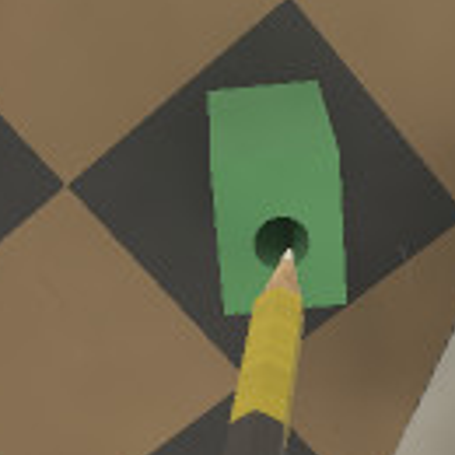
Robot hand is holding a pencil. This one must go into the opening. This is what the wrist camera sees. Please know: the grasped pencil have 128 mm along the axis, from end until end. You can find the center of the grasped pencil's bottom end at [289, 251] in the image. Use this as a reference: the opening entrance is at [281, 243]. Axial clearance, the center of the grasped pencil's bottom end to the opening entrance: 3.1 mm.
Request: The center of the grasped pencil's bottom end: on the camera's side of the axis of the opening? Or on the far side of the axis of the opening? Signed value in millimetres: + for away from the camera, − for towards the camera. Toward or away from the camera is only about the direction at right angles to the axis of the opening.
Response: 0.2
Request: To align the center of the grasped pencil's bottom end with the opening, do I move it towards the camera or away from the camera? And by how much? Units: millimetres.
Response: Towards, 0.2 mm
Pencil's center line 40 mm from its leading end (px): [264, 400]
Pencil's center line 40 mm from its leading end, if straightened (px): [308, 368]
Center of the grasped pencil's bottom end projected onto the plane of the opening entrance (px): [288, 243]
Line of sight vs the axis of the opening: 21 degrees
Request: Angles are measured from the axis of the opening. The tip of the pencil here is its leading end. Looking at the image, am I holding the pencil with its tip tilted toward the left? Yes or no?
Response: No
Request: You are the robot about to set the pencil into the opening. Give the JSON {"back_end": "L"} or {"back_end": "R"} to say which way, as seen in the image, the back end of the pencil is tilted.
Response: {"back_end": "L"}
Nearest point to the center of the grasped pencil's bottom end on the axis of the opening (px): [282, 250]
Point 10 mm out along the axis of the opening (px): [285, 267]
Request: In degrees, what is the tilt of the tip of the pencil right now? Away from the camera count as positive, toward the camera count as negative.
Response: -6°
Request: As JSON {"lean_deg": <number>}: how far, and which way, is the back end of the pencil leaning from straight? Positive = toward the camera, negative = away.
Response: {"lean_deg": -6}
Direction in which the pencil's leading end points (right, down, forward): [0.15, -0.55, 0.82]
